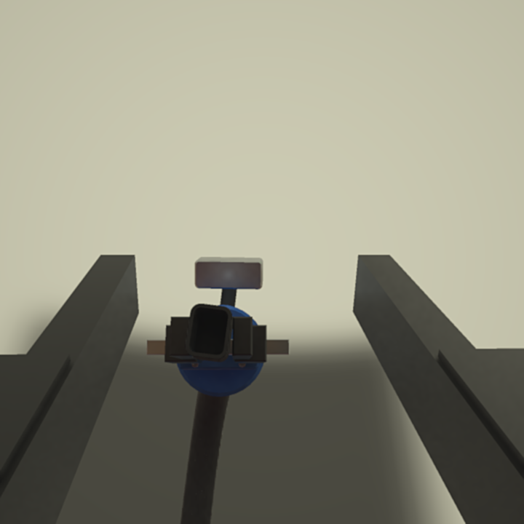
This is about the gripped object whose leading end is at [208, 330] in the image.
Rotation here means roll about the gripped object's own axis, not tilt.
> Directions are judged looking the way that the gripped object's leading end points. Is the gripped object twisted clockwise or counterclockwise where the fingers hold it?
Counterclockwise
